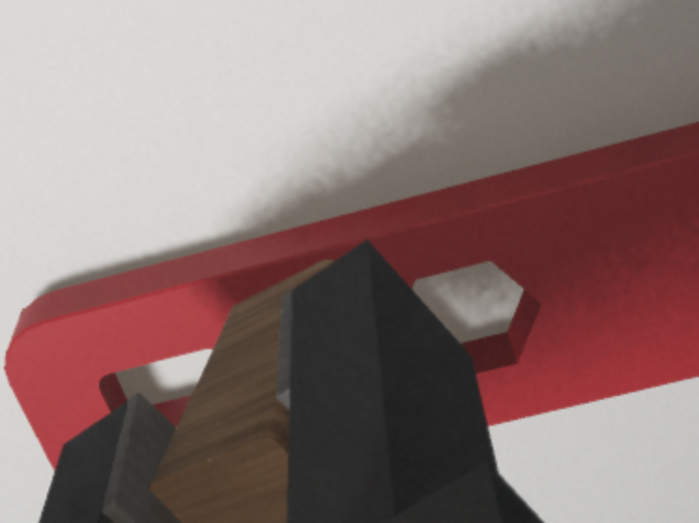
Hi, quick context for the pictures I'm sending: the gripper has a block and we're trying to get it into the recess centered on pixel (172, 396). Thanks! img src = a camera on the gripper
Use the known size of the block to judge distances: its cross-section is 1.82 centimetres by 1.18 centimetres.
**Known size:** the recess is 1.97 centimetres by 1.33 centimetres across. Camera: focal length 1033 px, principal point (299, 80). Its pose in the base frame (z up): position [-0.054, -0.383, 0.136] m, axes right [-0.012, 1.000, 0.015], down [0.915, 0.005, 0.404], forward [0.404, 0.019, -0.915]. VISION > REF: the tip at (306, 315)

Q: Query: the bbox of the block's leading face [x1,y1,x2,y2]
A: [225, 255, 390, 371]
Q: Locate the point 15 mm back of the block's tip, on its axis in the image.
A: (275, 401)
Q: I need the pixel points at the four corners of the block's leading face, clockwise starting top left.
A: (225, 309), (333, 255), (390, 322), (281, 371)
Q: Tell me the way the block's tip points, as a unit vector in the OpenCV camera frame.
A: [0.24, -0.46, 0.86]
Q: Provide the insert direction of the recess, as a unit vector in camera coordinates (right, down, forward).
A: [-0.02, -0.40, 0.91]
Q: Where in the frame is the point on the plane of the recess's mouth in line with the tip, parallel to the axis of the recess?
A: (304, 256)
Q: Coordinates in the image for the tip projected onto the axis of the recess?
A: (162, 463)
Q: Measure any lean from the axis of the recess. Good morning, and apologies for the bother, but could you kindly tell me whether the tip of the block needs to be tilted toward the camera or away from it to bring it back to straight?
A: Away
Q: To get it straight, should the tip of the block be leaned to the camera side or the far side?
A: Lean it 5.5° to the far side.
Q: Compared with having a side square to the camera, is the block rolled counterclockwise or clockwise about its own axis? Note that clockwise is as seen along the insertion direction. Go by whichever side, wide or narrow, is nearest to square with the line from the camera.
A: Clockwise
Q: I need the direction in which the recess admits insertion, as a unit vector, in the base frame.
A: [0.00, 0.00, -1.00]
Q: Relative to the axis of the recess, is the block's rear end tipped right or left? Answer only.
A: Left
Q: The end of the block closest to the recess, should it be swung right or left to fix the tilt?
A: It should be swung left.
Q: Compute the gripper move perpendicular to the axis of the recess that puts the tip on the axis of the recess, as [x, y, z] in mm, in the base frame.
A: [24.6, -19.3, 0.0]
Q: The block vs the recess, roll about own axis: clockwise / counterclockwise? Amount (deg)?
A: 22.2° counterclockwise
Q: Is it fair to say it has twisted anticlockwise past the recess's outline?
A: Yes
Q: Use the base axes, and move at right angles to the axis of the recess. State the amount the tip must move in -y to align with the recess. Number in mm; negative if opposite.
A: 19.3
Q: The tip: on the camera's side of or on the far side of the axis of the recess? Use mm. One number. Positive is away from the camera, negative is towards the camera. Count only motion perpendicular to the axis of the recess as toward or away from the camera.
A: -25.8
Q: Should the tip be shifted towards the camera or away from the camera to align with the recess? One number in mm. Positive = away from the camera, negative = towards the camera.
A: 25.8
